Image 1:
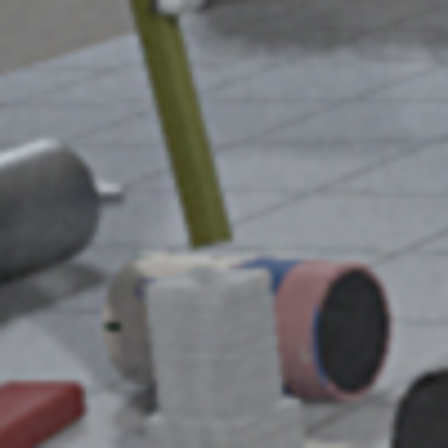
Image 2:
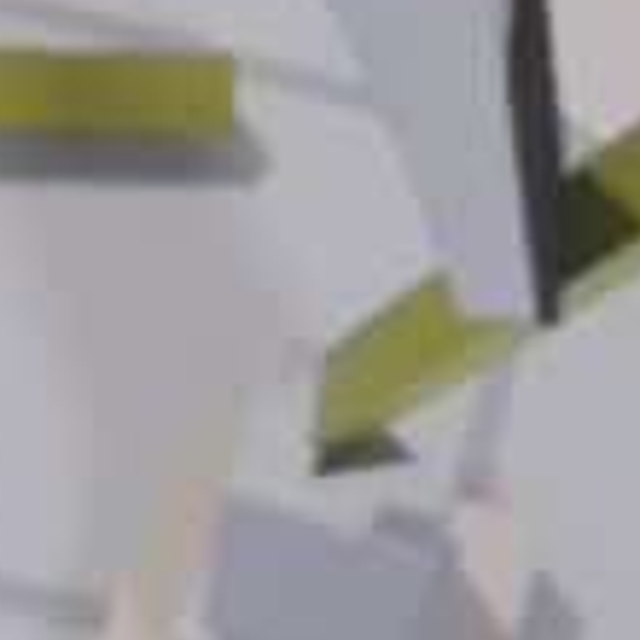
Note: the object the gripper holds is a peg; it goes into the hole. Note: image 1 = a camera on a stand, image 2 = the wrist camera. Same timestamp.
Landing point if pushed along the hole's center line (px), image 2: (334, 444)
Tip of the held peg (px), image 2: (342, 407)
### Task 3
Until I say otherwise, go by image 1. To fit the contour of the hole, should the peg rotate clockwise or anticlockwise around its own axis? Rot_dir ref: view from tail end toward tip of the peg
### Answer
Clockwise
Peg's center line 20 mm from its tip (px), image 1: (184, 130)
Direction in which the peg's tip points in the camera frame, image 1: [0.23, 0.97, -0.10]
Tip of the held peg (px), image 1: (213, 244)
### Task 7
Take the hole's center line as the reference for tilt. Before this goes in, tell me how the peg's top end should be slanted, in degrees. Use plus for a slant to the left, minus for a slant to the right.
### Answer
-8°
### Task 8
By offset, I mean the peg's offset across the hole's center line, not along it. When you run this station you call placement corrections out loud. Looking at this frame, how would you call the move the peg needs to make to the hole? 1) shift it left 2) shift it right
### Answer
1
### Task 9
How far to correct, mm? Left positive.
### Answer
2 mm
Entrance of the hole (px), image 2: (357, 440)
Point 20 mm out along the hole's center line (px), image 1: (193, 161)
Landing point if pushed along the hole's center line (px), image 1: (217, 276)
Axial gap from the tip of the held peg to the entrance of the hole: 6 mm
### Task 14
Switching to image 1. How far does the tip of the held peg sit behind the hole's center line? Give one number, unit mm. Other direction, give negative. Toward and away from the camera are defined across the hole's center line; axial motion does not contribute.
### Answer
0
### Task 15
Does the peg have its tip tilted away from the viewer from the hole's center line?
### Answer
No
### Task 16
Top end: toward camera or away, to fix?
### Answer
toward
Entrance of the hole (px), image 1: (207, 277)
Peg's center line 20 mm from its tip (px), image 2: (447, 339)
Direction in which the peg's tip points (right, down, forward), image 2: [-0.45, 0.26, 0.85]
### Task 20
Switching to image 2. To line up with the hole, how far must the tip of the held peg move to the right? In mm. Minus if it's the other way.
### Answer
+2
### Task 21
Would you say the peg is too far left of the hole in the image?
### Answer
Yes
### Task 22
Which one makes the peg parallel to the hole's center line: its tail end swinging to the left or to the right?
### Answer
Left
